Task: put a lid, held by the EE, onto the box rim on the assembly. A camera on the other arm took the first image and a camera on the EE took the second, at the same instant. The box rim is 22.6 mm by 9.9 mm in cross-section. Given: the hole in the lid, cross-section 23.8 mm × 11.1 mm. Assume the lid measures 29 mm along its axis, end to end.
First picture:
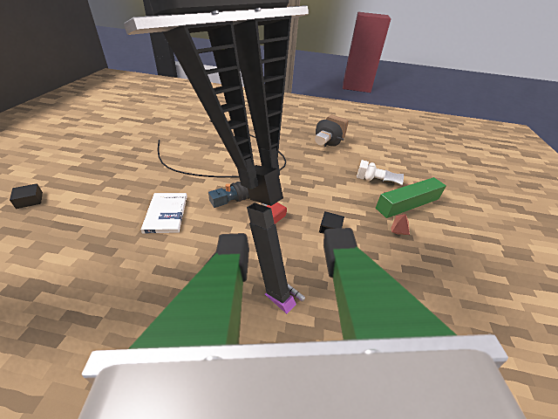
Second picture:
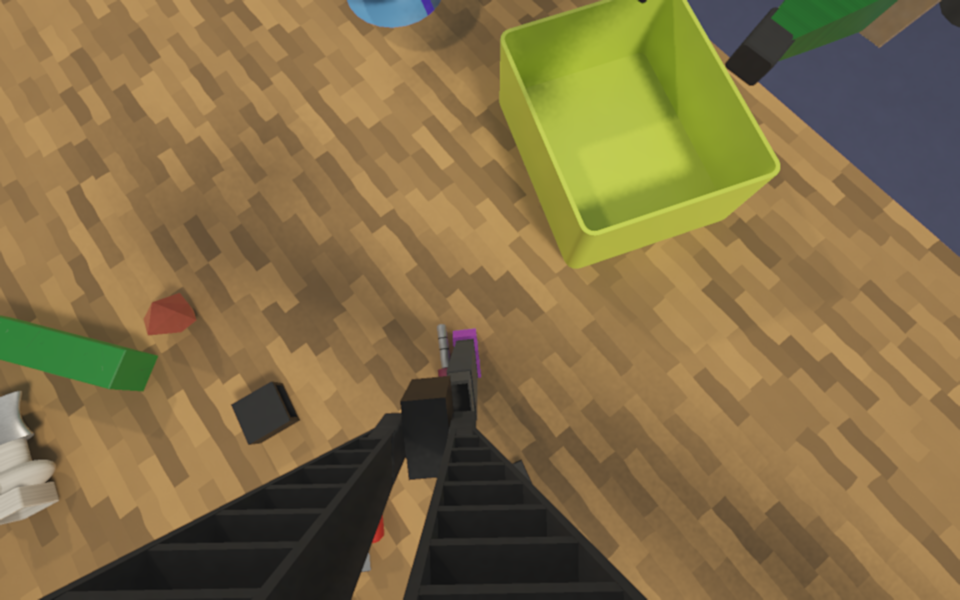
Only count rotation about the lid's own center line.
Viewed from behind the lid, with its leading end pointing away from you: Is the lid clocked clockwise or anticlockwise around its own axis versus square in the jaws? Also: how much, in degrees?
anticlockwise, 4°

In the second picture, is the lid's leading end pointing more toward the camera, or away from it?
away

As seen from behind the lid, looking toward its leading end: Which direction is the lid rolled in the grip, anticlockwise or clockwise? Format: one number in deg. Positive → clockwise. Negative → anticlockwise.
-4

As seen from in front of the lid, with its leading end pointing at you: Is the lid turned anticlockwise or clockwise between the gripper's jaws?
clockwise
